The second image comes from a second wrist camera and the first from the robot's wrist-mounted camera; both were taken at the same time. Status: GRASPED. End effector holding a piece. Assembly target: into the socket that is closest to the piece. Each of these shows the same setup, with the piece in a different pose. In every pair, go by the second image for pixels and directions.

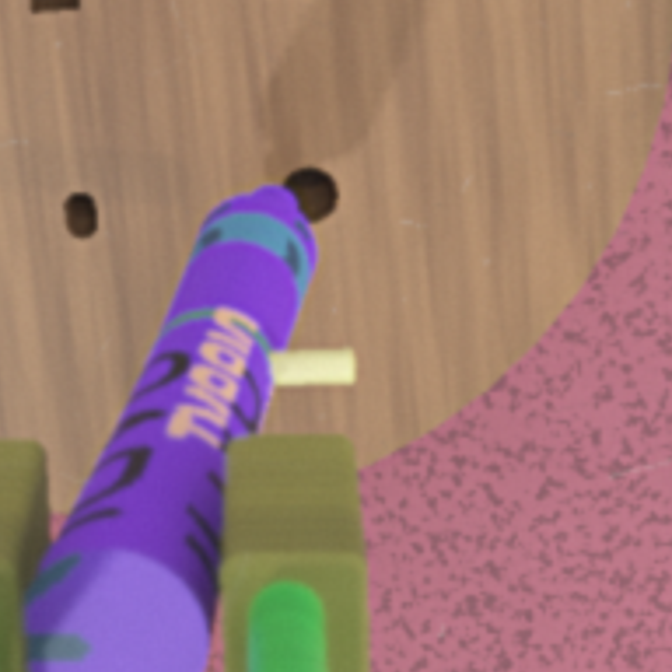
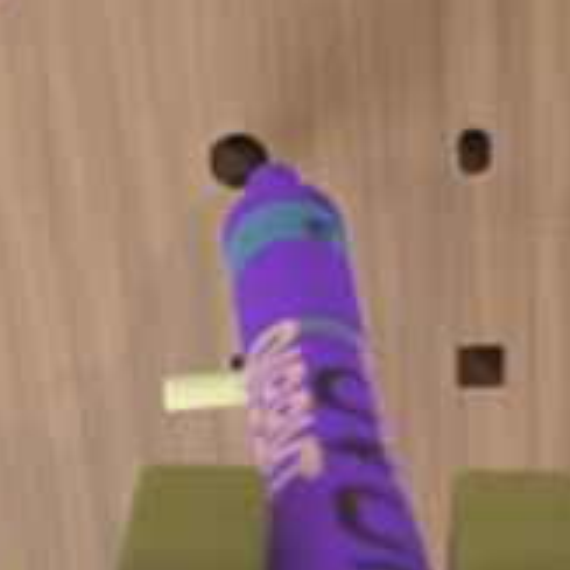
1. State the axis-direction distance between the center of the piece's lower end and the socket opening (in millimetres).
5.8 mm

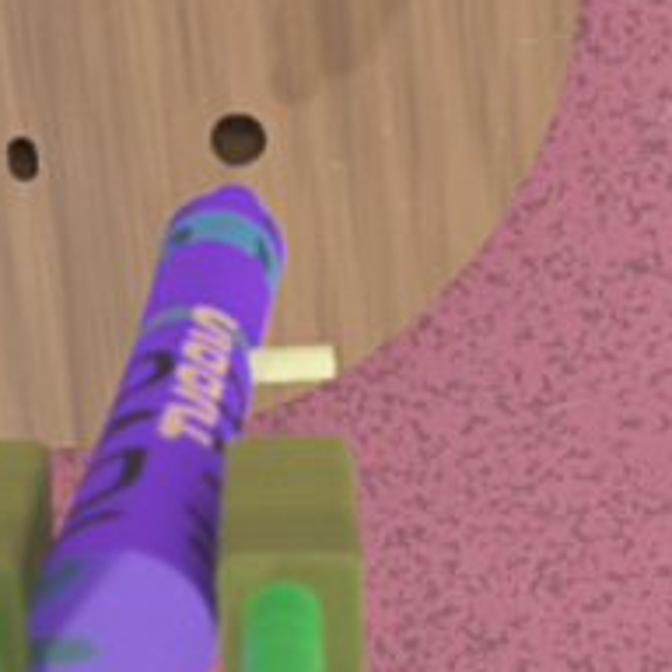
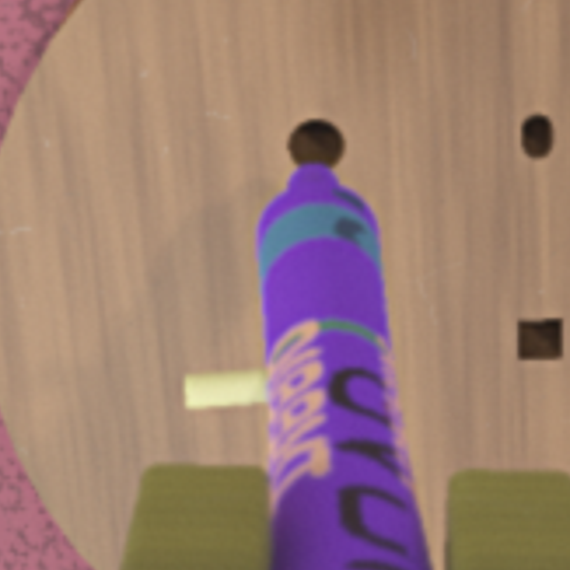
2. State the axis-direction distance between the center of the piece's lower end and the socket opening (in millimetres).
17.8 mm

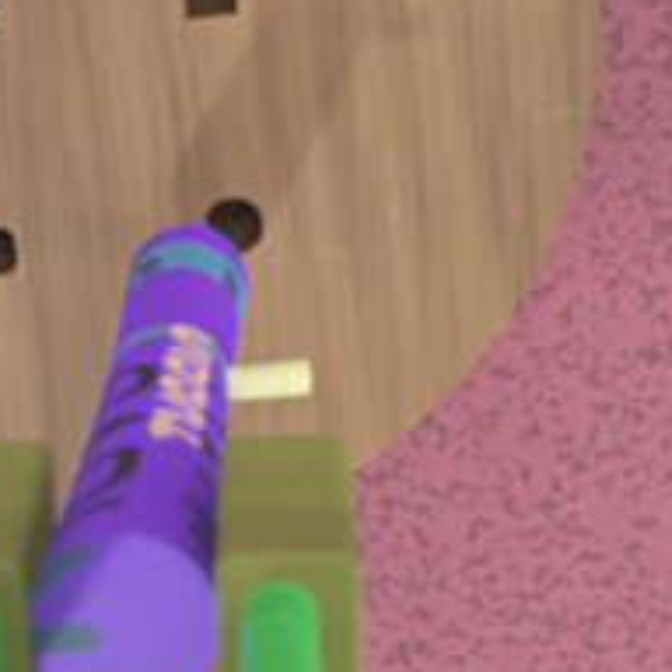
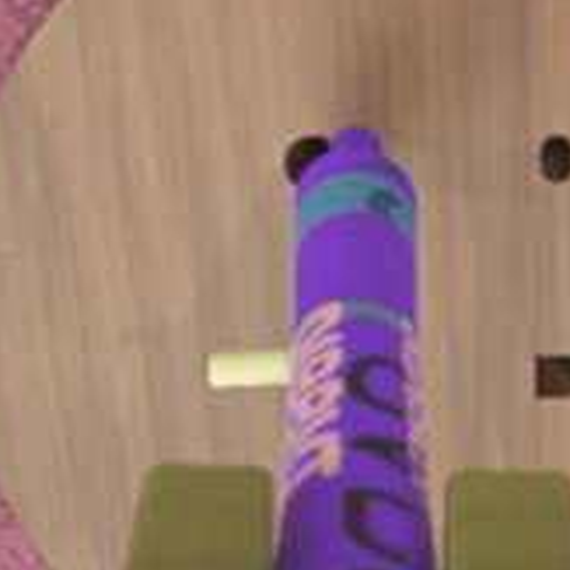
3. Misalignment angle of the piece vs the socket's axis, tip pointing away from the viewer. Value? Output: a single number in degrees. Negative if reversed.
0
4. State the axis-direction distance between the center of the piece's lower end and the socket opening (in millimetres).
0.3 mm

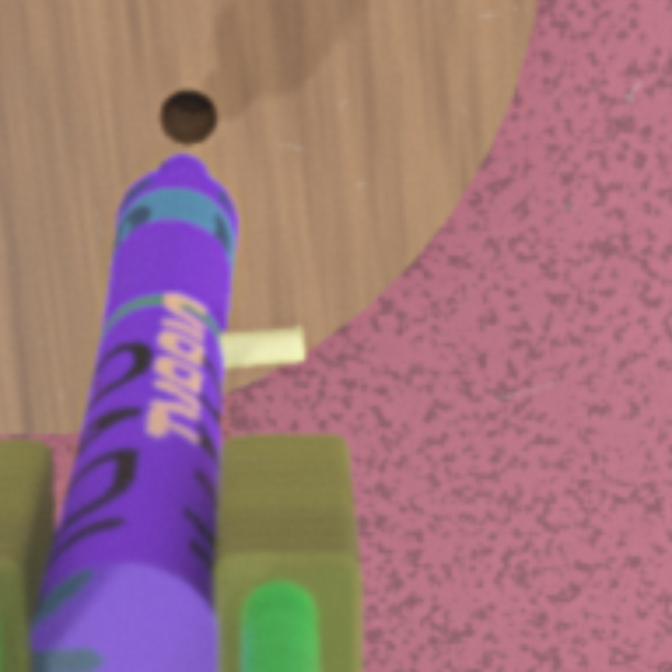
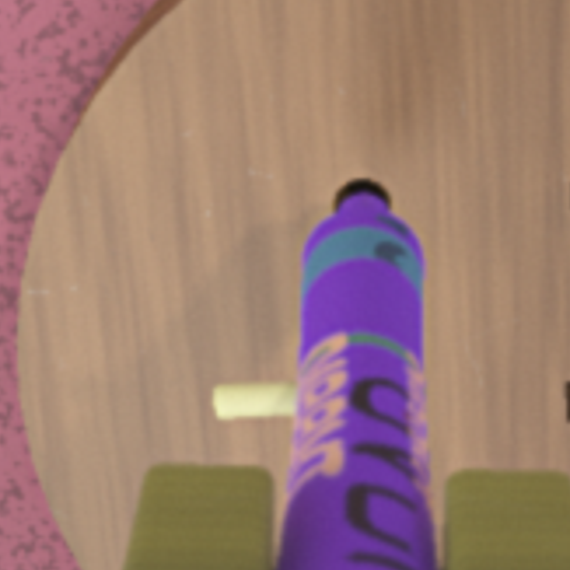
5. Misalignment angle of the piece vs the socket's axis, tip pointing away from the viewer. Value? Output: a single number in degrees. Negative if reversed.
2
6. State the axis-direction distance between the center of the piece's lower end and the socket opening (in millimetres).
11.6 mm

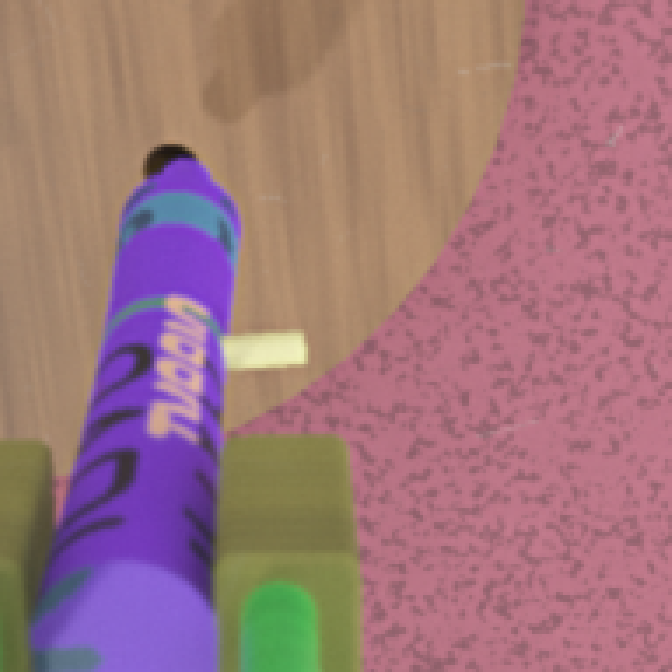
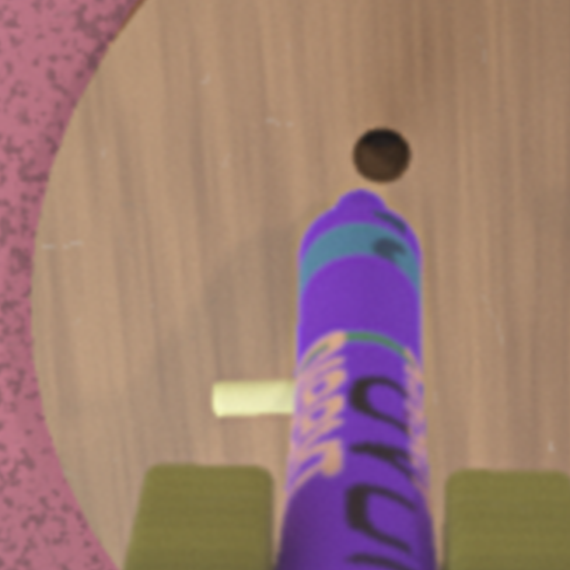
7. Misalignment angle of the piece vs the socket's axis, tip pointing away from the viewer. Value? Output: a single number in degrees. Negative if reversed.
0
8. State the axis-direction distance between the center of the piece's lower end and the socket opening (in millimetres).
11.2 mm

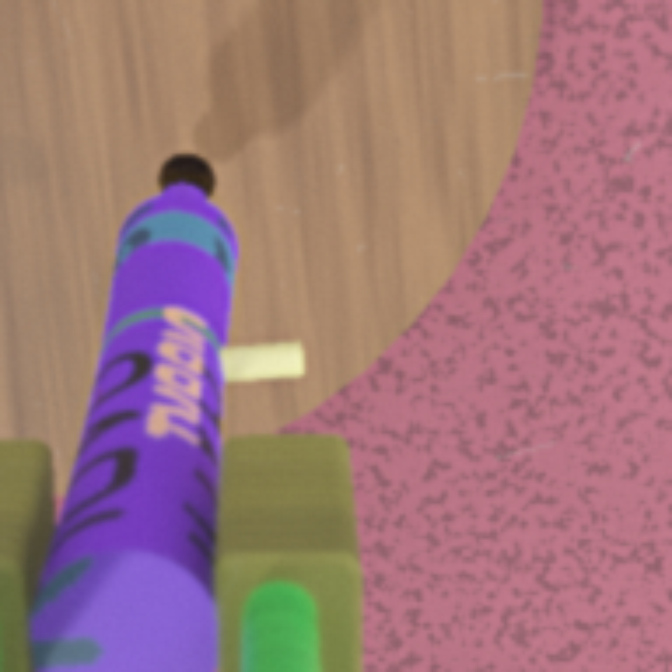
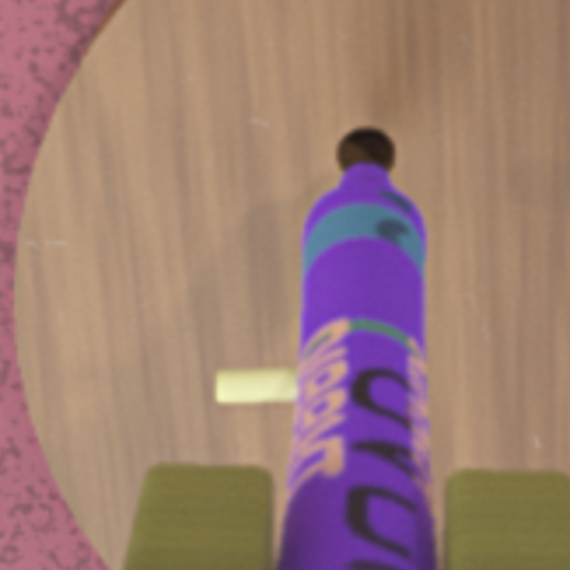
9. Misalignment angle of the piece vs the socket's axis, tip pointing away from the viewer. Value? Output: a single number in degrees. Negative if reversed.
0
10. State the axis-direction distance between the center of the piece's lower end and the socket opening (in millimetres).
9.5 mm
